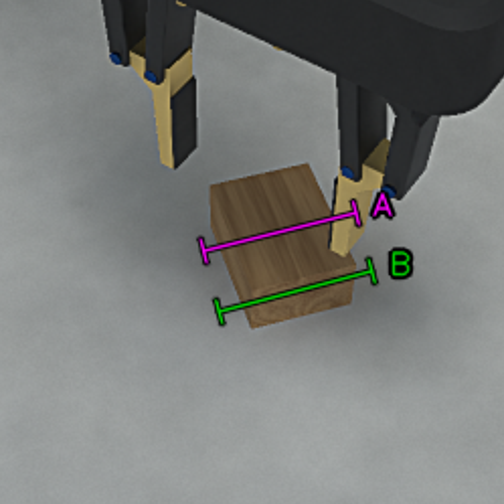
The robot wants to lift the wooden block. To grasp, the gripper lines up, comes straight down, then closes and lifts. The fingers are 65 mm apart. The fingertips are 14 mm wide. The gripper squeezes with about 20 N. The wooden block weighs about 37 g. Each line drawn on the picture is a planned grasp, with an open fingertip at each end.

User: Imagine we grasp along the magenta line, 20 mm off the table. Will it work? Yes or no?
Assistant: Yes
